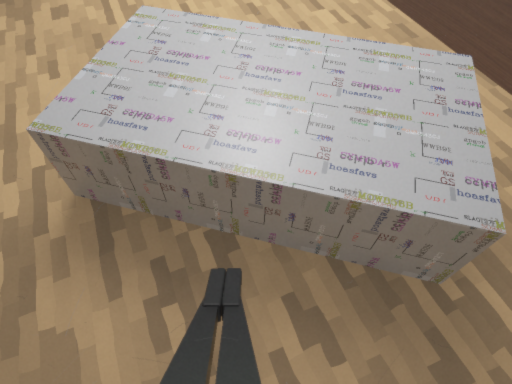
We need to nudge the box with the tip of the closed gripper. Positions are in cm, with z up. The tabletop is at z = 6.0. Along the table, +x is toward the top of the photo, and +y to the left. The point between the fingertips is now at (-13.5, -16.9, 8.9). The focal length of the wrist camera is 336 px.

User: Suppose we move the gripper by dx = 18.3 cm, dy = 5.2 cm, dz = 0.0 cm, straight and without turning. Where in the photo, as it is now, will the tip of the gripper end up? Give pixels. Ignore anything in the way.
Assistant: (170, 45)

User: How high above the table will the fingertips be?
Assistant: 2.9 cm

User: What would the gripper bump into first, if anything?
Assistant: The box

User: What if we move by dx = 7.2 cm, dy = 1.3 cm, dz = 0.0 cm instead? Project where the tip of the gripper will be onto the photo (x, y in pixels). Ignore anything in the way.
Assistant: (209, 154)

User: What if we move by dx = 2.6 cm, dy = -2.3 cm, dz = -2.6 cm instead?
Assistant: (272, 247)

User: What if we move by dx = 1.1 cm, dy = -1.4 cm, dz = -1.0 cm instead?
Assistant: (256, 262)
